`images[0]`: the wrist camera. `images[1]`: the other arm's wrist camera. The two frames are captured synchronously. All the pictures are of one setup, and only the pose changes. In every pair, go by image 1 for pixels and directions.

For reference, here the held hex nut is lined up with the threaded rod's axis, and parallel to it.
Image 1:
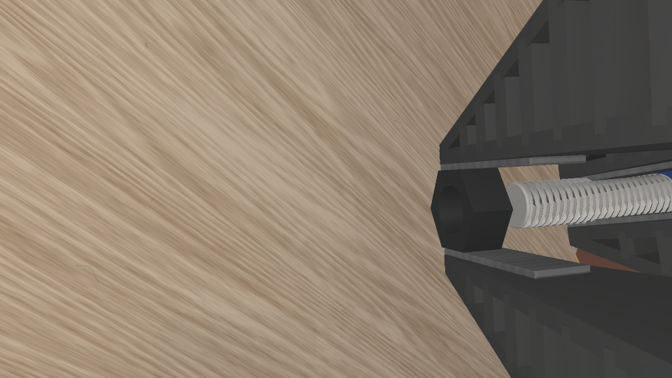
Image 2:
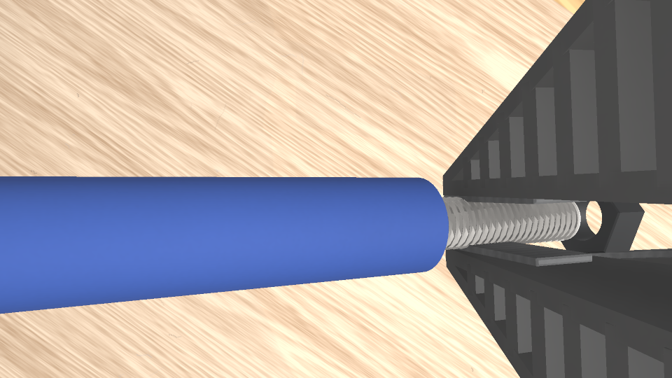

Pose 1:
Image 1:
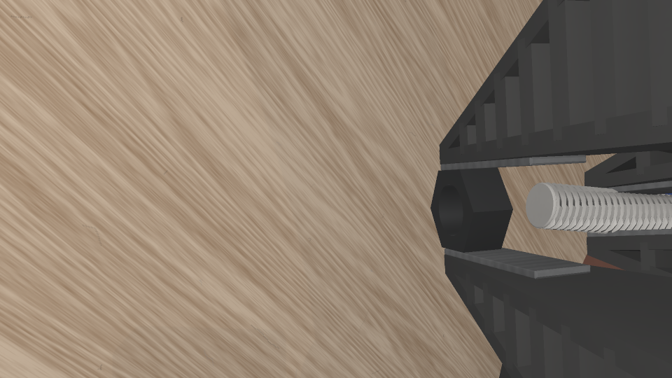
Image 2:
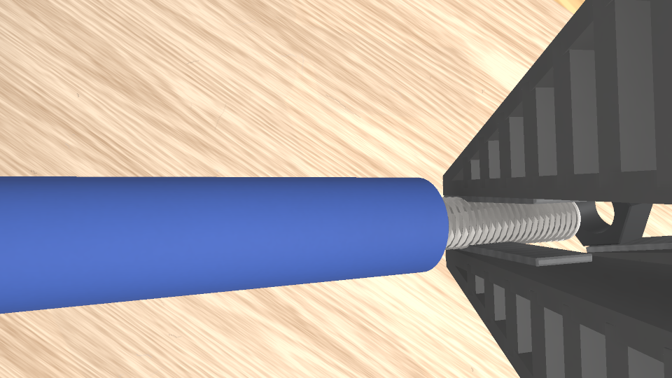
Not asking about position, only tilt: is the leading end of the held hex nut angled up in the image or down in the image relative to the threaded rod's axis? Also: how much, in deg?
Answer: 8 deg up

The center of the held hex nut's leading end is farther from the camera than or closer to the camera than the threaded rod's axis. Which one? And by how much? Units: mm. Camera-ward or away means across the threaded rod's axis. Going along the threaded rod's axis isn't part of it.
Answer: 0.9 mm farther

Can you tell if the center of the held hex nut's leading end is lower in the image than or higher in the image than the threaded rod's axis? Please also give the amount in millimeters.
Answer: 1.3 mm lower

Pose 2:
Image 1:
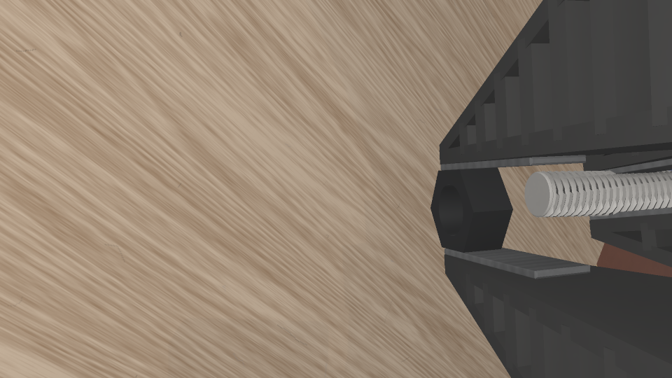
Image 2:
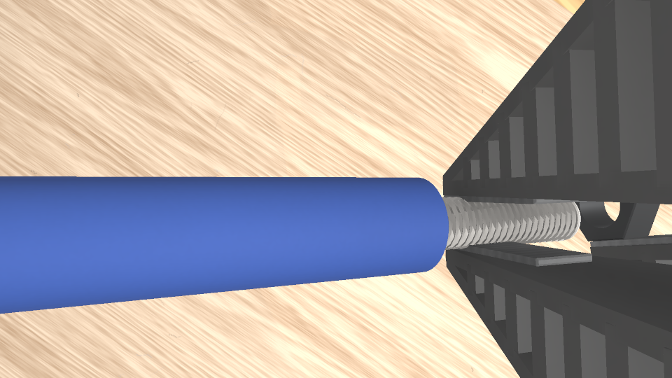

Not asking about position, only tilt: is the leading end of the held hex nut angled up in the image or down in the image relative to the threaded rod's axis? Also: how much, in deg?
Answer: 3 deg up

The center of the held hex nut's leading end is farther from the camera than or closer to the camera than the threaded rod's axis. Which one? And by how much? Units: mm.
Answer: 0.6 mm closer

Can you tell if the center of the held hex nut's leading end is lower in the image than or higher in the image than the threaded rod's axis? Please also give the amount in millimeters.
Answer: 2.5 mm lower

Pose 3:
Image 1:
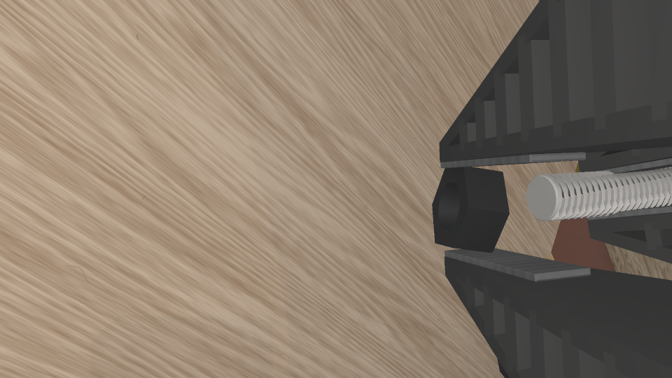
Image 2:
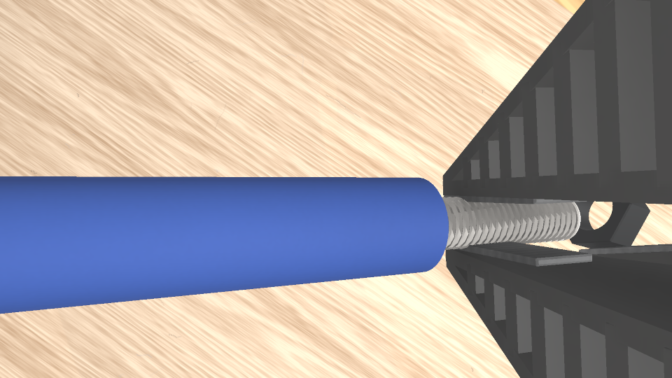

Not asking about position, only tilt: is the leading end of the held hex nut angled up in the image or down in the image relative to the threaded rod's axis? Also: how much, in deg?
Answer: 12 deg down

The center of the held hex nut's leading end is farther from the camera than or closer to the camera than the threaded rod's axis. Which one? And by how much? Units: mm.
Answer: 1.9 mm farther

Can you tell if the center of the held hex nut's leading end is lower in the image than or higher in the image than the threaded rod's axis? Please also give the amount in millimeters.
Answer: 1.9 mm lower

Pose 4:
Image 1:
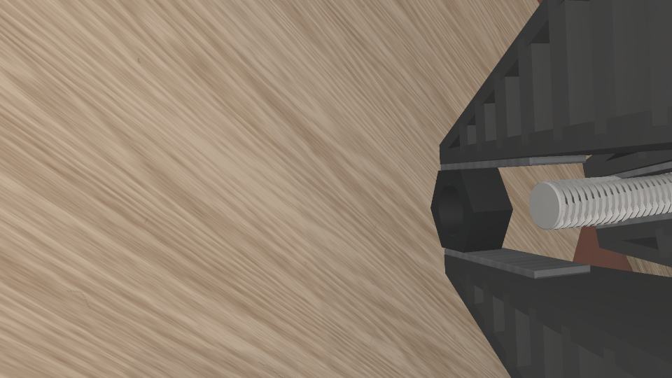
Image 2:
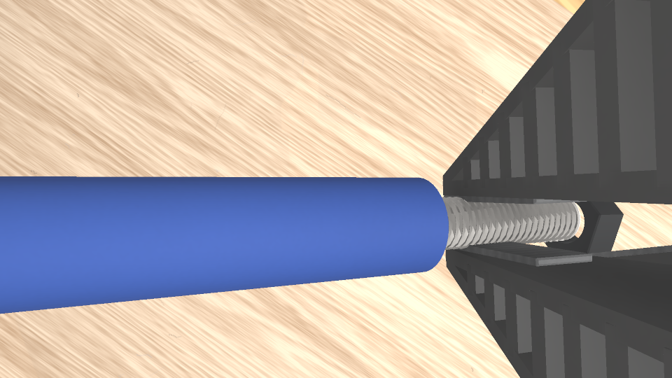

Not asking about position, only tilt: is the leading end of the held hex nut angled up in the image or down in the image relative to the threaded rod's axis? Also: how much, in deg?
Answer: 1 deg down

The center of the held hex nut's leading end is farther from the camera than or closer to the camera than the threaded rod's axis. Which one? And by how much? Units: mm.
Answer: 6.4 mm farther

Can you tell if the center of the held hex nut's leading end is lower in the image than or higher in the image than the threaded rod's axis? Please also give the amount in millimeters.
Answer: 0.6 mm higher

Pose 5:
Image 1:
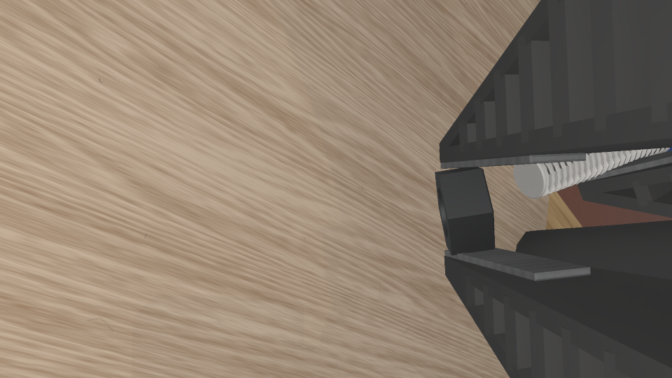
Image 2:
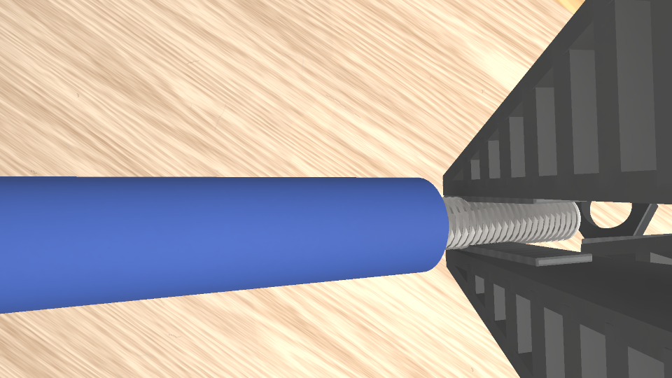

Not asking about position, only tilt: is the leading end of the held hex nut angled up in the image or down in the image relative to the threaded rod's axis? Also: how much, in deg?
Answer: 10 deg down

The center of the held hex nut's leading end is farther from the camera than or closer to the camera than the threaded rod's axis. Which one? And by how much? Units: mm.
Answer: 1.0 mm closer

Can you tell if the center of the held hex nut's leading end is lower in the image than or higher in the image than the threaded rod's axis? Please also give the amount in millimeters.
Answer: 2.6 mm lower
